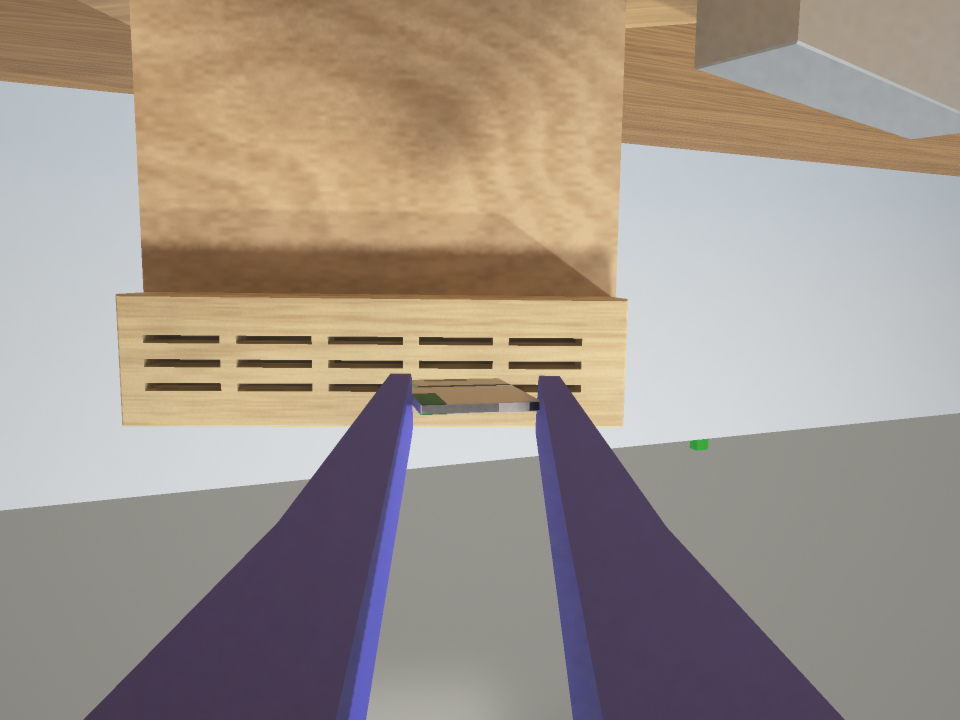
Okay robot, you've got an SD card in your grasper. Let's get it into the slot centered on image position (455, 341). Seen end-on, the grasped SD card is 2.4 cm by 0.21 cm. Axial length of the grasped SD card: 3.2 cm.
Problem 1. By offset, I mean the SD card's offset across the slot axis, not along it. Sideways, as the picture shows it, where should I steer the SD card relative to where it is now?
Further right
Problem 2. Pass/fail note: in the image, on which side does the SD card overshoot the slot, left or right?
Left
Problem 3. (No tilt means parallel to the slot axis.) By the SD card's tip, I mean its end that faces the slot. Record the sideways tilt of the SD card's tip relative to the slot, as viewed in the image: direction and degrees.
Left, 11.5°
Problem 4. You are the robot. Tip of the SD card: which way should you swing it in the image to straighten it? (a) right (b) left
a
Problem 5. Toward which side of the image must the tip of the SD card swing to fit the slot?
Right
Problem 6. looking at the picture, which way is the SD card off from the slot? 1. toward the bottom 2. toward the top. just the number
1
